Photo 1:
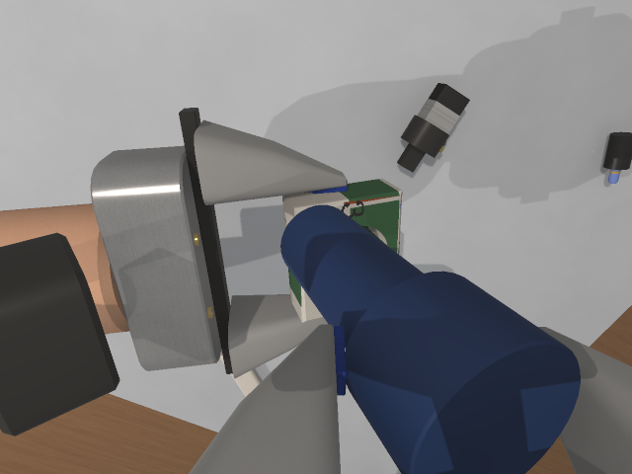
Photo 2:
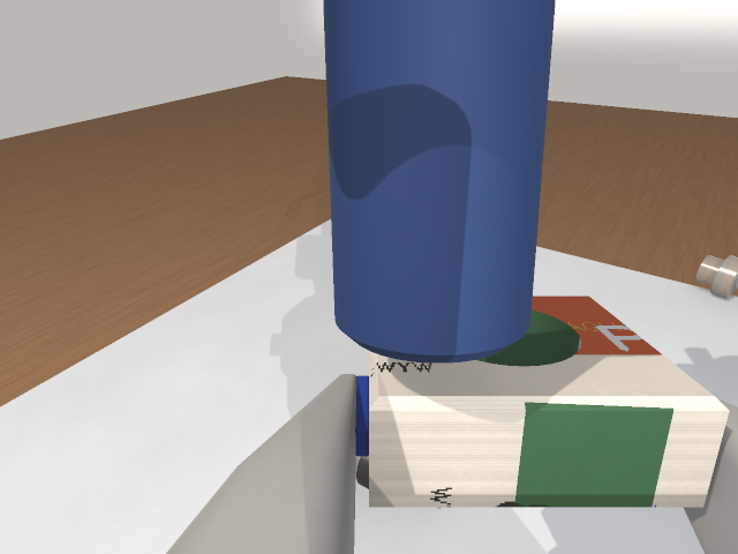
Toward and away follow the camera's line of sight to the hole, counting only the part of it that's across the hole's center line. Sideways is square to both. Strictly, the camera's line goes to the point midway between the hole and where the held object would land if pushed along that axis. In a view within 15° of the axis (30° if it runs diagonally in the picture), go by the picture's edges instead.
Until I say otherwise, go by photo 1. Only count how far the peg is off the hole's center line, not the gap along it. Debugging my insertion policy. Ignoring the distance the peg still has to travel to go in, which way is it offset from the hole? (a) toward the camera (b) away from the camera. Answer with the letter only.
a
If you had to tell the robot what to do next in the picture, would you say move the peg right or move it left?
I'd say move it right.
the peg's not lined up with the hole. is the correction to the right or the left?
to the right
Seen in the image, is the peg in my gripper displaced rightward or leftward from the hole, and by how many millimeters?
Leftward, 7.4 mm
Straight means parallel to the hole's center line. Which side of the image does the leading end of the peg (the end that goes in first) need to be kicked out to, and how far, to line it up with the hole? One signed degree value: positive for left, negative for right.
-3°
